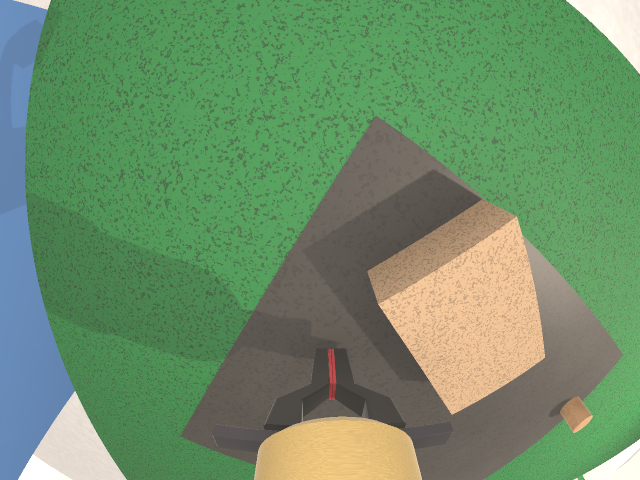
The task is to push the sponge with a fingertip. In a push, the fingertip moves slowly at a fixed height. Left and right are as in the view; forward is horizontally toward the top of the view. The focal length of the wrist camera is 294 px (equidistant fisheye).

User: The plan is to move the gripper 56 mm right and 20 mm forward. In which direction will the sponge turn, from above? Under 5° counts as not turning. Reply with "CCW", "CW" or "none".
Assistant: none
